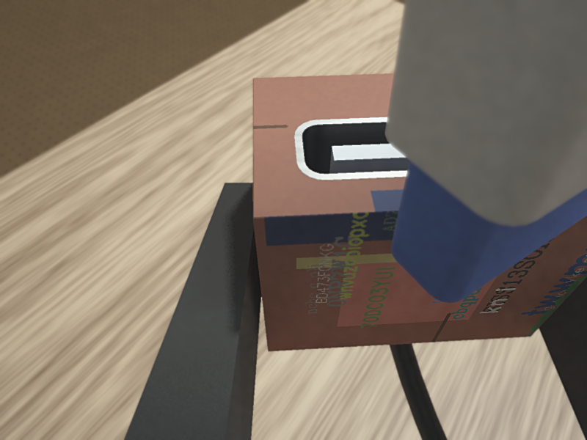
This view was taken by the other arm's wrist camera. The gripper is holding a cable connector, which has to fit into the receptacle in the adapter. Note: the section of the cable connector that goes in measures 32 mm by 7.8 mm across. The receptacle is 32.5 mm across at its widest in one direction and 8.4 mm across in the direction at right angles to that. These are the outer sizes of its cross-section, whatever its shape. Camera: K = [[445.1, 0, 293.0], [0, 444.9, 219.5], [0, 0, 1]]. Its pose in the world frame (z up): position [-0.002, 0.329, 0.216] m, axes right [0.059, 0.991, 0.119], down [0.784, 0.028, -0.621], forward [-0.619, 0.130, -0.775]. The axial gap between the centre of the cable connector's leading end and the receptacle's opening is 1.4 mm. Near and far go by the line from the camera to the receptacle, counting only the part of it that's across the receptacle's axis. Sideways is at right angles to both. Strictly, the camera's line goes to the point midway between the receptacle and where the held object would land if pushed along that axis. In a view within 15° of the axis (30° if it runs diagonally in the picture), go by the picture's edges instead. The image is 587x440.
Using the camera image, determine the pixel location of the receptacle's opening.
[445, 143]
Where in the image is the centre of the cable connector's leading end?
[535, 201]
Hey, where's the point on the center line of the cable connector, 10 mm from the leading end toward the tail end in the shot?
[582, 116]
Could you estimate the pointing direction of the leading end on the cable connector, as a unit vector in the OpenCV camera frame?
[0.04, 0.65, 0.76]
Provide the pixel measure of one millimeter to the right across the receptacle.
9.0
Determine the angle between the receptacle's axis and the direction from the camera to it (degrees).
51
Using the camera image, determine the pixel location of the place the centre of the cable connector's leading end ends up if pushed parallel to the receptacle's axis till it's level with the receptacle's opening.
[529, 210]
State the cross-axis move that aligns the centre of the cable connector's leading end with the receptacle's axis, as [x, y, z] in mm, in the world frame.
[-10.5, -5.6, -0.8]
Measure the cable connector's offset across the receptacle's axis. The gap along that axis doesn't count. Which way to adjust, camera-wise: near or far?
Far.
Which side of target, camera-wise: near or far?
Near.
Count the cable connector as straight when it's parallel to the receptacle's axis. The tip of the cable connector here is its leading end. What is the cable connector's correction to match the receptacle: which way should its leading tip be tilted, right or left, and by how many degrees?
Left, 3 degrees
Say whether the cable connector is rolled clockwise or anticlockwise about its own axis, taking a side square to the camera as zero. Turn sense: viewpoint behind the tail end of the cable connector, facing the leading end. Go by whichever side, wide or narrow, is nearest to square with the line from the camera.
Clockwise
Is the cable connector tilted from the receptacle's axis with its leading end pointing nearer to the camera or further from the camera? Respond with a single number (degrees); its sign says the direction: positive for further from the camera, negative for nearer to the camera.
0
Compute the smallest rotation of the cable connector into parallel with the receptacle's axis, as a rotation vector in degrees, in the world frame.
[-2, 2, 0]
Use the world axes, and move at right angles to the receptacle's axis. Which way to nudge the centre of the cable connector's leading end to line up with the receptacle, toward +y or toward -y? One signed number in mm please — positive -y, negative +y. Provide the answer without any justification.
5.6
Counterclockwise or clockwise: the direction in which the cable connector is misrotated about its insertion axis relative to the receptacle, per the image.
counterclockwise
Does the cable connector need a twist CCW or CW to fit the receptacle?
It needs a 29° twist CW.
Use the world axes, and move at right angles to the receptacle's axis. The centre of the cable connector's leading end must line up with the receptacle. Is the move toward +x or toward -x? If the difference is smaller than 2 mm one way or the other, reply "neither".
-x
